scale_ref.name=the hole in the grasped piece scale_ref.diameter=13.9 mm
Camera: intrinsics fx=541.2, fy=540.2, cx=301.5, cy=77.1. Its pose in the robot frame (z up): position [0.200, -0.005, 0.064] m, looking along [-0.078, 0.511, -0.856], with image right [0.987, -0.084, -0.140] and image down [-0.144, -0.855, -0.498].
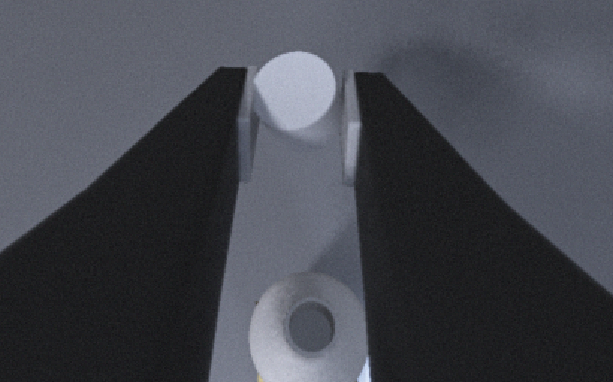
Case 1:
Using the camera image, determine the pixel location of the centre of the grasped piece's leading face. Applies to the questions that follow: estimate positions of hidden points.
(306, 115)
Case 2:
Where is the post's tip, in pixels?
(311, 326)
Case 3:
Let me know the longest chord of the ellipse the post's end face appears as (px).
62
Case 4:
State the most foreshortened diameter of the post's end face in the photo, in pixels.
56
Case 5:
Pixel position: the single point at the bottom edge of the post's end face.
(312, 358)
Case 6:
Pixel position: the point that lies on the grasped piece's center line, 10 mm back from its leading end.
(297, 97)
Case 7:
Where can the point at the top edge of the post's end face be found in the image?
(311, 296)
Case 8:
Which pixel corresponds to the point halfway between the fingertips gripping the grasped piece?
(300, 96)
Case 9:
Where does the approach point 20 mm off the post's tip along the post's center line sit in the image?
(315, 314)
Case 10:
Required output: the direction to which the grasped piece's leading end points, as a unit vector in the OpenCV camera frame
[0.22, 0.45, 0.87]
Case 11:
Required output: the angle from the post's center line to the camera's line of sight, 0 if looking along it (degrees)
6.6
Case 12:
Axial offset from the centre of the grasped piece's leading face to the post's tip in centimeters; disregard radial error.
Unclear when looking along the axis: probably 2.30 to 3.90 cm. A look from the side would settle it.
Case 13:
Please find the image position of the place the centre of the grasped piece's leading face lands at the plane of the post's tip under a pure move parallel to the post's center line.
(303, 163)
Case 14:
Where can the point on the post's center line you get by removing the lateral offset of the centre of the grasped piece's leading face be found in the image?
(317, 308)
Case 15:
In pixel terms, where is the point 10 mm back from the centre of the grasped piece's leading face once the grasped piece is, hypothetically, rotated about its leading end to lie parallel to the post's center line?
(308, 94)
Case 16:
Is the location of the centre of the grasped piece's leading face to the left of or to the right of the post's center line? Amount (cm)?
0.18 cm left
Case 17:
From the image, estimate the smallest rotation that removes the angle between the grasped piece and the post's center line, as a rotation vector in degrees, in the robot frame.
[-2, 14, 0]
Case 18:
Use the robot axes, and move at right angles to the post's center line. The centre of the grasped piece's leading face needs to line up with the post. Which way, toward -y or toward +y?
-y
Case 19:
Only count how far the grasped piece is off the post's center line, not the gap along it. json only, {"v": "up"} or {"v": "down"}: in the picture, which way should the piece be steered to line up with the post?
{"v": "down"}
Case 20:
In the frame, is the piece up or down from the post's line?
It's up from the line in the frame.
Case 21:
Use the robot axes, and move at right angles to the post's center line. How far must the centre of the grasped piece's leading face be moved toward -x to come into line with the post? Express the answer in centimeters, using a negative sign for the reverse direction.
+0.17
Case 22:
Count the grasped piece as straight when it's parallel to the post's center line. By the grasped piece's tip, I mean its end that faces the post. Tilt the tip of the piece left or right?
Left
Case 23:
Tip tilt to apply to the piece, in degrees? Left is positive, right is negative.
+13.7°
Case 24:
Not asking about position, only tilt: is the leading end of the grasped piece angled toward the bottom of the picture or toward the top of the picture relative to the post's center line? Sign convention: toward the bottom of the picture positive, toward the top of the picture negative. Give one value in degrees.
-3.5
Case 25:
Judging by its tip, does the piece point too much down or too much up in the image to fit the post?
up
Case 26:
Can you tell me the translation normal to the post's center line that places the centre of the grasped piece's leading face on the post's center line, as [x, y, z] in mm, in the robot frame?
[-1.7, -41.2, 0.3]
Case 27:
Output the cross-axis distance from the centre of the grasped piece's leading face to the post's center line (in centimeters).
4.13
